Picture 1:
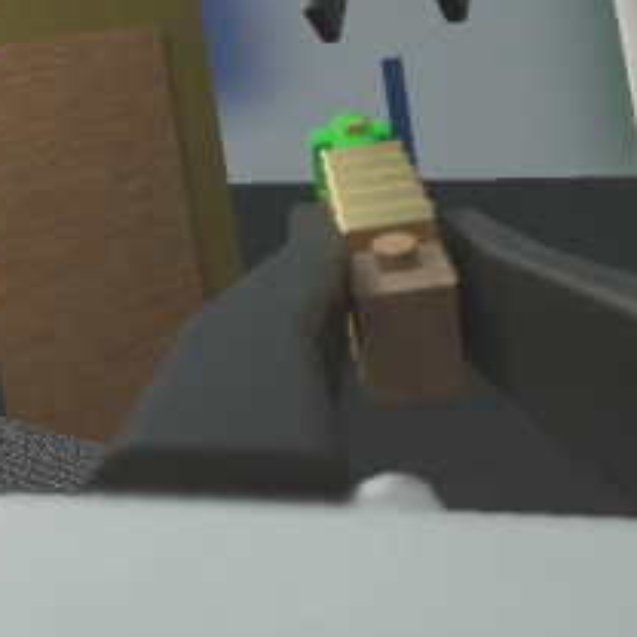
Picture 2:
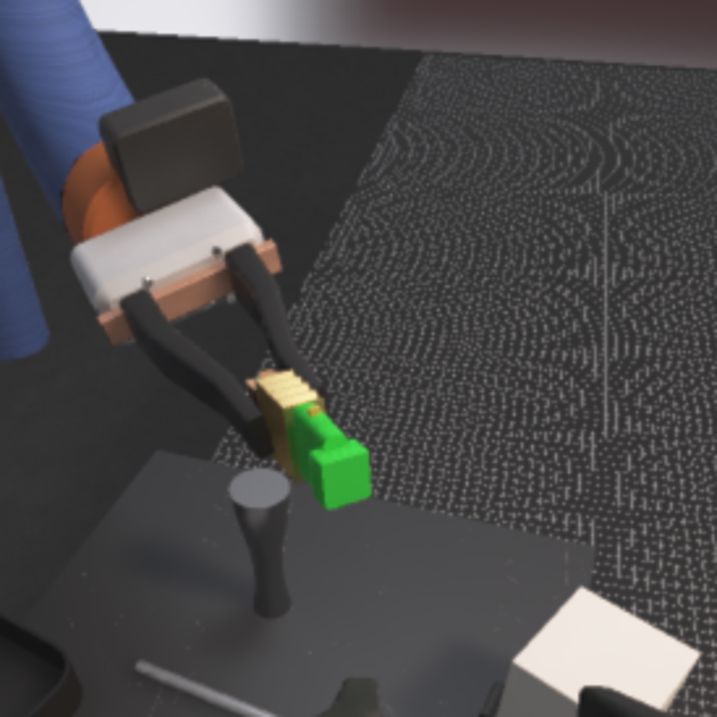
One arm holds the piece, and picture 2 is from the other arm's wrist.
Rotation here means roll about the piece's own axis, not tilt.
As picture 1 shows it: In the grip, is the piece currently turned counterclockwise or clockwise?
Counterclockwise
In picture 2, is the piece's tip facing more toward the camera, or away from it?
Toward
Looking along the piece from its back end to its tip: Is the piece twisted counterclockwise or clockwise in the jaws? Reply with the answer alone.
Counterclockwise
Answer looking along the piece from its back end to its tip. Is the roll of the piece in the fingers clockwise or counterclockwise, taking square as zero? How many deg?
11.3° counterclockwise
